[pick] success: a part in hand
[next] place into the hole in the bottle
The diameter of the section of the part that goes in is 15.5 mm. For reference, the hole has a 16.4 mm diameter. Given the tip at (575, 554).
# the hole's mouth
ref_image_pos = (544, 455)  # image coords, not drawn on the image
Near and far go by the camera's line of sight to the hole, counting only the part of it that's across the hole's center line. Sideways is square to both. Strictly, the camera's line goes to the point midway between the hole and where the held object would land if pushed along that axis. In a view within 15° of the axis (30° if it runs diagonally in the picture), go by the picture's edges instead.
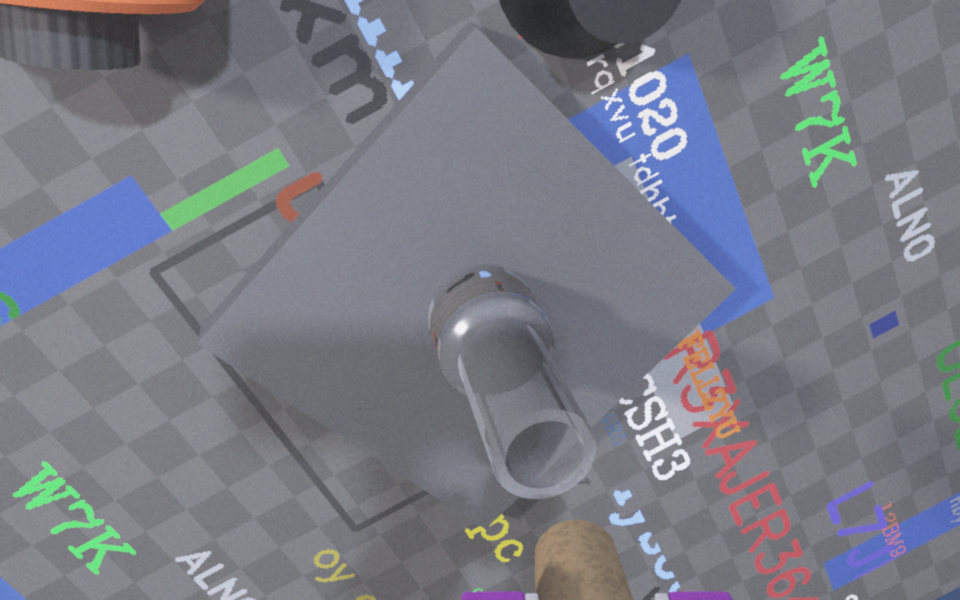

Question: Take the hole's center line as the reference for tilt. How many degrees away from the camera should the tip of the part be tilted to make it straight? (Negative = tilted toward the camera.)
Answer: -10°
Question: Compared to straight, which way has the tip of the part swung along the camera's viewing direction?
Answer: Away from the camera
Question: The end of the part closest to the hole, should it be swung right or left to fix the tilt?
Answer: It should be swung left.
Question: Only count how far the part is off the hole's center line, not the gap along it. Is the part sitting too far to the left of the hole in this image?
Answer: Yes
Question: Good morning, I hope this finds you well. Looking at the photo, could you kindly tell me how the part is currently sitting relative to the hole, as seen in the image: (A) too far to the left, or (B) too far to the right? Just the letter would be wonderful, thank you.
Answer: A
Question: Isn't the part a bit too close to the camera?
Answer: Yes
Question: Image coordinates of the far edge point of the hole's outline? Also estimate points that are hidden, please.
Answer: (557, 484)
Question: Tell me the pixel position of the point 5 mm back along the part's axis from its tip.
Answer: (578, 573)
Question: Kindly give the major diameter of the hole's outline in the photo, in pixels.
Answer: 81
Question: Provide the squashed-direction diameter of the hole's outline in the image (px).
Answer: 64
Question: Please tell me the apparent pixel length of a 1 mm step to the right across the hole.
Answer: 4.9
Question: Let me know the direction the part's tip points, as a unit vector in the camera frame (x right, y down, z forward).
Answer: [0.00, -0.33, 0.94]
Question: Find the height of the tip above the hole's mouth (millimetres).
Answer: 31.2
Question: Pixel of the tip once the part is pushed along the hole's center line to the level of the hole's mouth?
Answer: (529, 447)
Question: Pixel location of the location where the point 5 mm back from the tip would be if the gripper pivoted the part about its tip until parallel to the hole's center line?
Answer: (584, 575)
